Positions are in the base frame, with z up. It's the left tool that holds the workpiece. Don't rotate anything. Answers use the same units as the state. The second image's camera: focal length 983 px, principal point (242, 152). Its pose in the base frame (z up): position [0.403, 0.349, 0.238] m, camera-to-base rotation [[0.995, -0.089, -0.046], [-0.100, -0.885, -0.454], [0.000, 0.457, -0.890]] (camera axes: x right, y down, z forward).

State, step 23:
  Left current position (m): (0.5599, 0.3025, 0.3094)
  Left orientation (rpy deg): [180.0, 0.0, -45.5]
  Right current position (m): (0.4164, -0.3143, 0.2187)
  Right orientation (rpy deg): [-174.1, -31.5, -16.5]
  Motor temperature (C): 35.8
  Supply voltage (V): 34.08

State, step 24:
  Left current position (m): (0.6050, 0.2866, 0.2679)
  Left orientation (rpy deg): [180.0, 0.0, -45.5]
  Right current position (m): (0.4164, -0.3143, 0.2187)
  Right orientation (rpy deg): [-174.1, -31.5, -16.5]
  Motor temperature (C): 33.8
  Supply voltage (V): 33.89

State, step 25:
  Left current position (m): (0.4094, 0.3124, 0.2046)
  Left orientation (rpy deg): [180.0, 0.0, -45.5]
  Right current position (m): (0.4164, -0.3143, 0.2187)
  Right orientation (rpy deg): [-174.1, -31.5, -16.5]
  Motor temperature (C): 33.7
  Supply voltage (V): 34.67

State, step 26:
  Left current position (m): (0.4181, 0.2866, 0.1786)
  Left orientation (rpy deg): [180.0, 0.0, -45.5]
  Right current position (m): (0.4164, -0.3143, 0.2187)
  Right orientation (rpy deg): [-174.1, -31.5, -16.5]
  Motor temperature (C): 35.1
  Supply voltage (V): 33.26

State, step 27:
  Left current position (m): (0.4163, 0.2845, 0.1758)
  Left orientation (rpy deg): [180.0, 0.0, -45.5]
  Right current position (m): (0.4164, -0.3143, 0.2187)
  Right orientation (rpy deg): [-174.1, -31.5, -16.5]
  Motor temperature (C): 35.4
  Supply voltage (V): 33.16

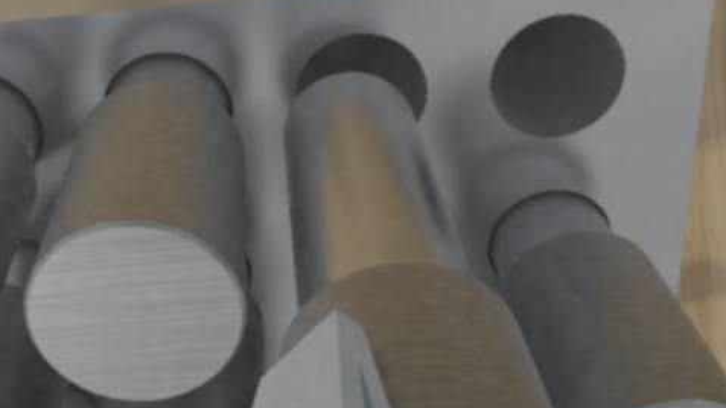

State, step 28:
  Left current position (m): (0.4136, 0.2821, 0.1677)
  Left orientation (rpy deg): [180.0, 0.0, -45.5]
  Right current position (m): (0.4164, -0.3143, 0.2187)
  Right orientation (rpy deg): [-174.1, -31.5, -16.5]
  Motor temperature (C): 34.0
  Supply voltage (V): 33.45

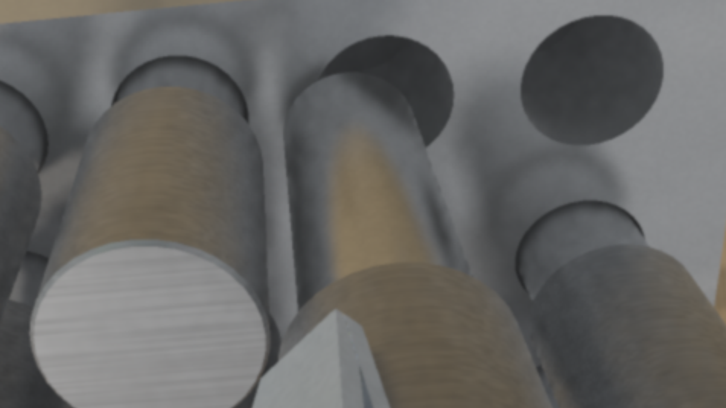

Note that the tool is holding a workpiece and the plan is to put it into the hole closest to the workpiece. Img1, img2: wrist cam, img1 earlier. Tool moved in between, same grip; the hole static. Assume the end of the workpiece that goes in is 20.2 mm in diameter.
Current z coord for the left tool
0.1677
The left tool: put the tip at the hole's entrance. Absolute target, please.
(0.4193, 0.2857, 0.1650)
